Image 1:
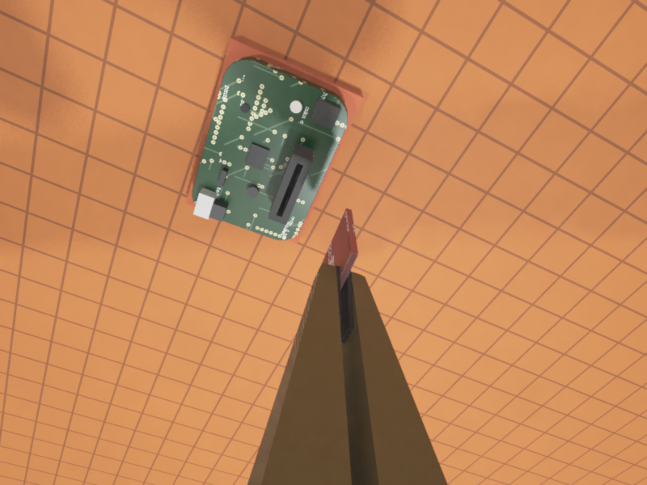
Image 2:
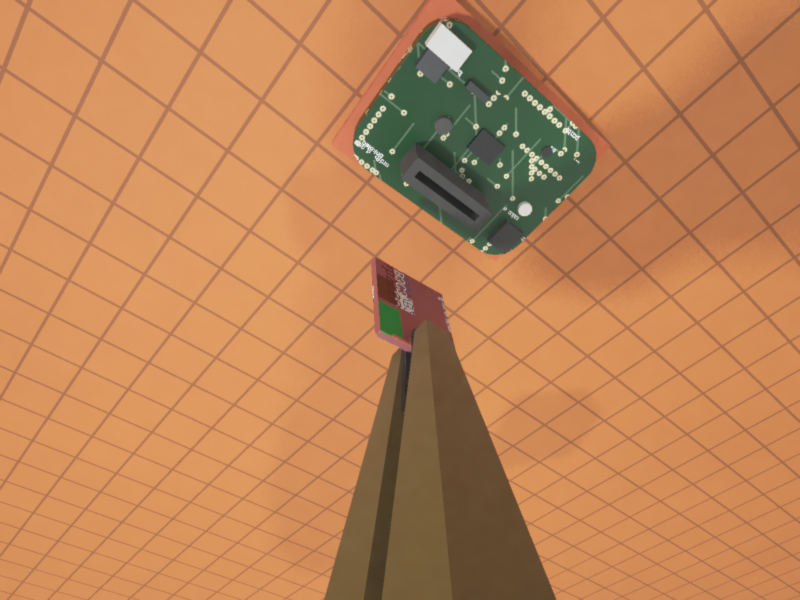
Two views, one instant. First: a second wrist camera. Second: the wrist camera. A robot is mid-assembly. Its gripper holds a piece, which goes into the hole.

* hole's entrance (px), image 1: (289, 191)
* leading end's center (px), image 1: (336, 237)
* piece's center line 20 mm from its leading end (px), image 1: (337, 265)
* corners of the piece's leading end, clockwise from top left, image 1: (346, 207), (351, 209), (327, 264), (321, 262)
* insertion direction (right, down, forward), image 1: [0.01, -0.52, 0.86]
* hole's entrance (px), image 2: (447, 196)
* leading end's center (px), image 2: (407, 278)
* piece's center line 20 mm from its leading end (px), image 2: (414, 322)
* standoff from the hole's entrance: 21 mm
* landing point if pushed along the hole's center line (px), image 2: (404, 242)
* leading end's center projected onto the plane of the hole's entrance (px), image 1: (335, 210)
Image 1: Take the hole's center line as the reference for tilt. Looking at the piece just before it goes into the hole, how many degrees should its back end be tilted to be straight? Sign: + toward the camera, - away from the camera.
-3°
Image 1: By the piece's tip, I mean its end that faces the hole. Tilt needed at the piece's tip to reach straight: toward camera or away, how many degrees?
Toward, 3°
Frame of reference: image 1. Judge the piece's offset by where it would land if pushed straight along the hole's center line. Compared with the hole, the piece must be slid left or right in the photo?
Left
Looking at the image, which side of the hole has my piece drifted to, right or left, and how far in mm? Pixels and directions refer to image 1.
Right, 19 mm
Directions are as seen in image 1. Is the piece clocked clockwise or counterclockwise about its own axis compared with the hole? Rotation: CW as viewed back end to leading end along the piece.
counterclockwise
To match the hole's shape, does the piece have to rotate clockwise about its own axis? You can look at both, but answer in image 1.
yes
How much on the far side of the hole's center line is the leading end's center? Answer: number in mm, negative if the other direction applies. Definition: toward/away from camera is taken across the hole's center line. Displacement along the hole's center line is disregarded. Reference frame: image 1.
7
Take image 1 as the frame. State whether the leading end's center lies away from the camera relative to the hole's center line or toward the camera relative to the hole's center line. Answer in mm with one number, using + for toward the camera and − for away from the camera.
-7
